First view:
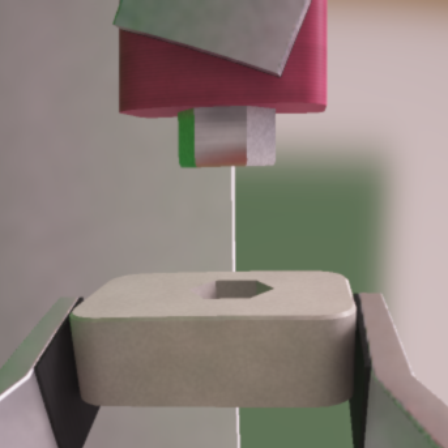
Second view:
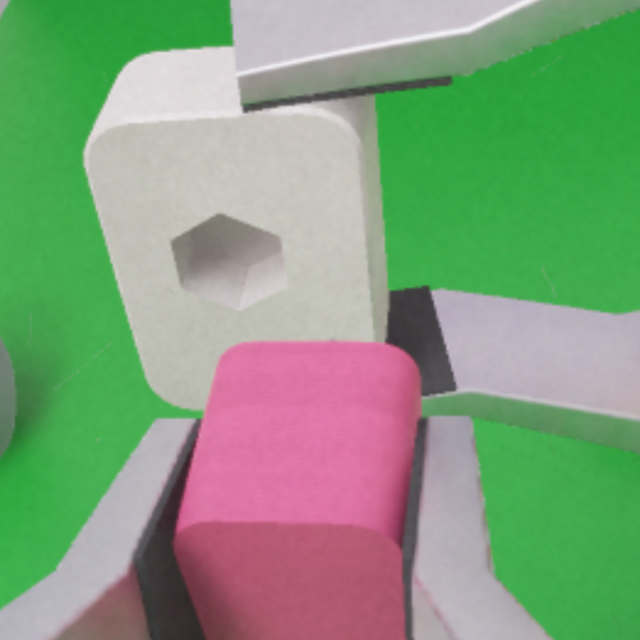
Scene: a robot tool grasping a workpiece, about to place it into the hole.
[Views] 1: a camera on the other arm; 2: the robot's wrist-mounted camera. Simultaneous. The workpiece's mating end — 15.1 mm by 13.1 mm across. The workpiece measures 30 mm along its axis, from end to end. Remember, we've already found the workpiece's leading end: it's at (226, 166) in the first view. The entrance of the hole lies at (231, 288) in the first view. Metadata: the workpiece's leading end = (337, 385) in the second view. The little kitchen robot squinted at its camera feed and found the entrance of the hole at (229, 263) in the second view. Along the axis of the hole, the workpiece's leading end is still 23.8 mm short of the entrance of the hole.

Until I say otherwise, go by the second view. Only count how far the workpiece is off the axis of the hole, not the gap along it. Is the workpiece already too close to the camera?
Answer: Yes

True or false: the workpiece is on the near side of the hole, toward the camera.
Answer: True

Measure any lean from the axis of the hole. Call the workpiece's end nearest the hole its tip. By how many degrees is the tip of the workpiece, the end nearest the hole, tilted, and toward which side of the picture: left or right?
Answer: 2° to the right

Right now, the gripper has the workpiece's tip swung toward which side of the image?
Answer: Right

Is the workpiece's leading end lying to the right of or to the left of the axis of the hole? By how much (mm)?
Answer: 15 mm right

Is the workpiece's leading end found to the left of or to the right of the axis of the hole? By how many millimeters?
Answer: 15 mm right
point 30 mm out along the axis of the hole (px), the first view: (227, 128)
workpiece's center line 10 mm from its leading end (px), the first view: (226, 102)
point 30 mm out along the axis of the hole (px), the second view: (187, 441)
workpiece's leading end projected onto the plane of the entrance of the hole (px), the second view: (355, 248)
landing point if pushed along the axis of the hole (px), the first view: (231, 313)
